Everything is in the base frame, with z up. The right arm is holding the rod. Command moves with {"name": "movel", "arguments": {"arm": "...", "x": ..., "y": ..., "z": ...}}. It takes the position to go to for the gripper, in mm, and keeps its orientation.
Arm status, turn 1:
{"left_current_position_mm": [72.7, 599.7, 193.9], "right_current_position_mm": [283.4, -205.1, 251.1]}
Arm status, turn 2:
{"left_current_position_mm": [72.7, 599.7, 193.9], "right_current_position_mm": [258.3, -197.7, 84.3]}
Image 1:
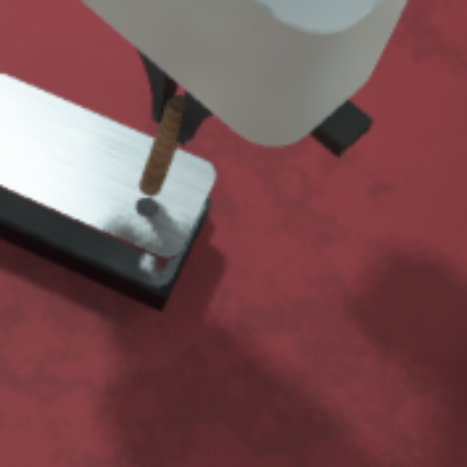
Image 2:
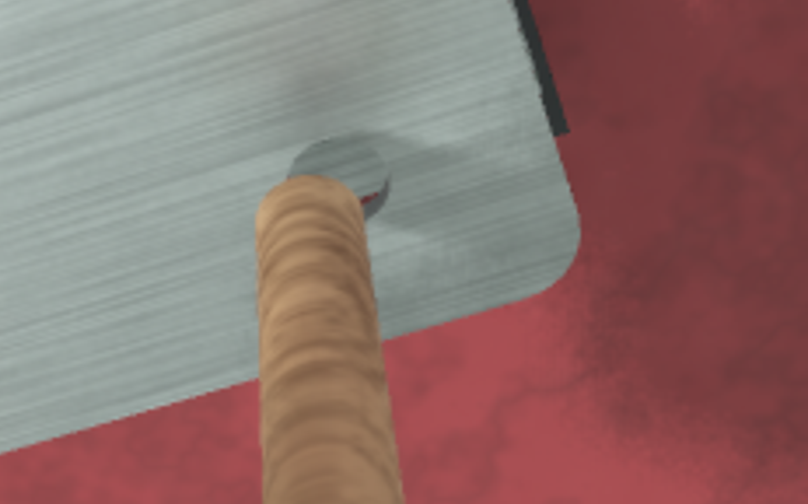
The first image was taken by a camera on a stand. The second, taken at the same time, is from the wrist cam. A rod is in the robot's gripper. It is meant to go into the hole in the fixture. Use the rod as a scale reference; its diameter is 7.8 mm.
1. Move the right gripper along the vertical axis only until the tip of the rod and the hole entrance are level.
{"name": "movel", "arguments": {"arm": "right", "x": 258.3, "y": -197.7, "z": 75.5}}
